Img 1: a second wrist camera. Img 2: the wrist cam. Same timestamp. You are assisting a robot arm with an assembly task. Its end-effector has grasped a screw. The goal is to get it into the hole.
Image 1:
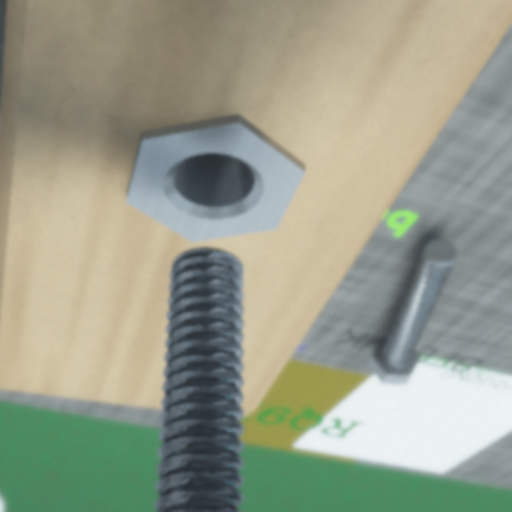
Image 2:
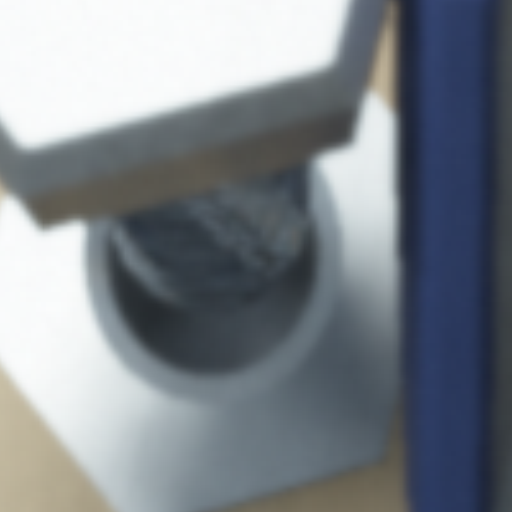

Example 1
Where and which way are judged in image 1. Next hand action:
It's lined up and straight, so push it straight in.

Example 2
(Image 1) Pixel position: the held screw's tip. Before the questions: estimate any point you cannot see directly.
(207, 266)

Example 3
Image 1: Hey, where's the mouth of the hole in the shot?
(213, 187)

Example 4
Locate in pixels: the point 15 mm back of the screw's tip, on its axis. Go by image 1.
(202, 393)

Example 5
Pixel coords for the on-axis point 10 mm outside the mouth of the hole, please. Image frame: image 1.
(211, 258)

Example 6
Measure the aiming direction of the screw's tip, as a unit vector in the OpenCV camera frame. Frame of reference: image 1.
[0.00, -0.82, 0.57]

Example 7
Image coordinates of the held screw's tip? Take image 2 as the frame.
(213, 200)

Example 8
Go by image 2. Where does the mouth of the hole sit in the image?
(211, 246)

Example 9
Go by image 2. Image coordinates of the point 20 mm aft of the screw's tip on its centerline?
(193, 114)

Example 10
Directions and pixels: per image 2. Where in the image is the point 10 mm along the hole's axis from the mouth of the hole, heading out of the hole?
(202, 214)

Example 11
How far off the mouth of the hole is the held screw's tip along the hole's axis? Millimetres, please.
10.7 mm

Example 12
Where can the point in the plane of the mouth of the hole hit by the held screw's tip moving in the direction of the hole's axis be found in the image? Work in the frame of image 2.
(222, 235)

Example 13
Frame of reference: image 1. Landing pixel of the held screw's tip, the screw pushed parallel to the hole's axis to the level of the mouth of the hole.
(209, 190)
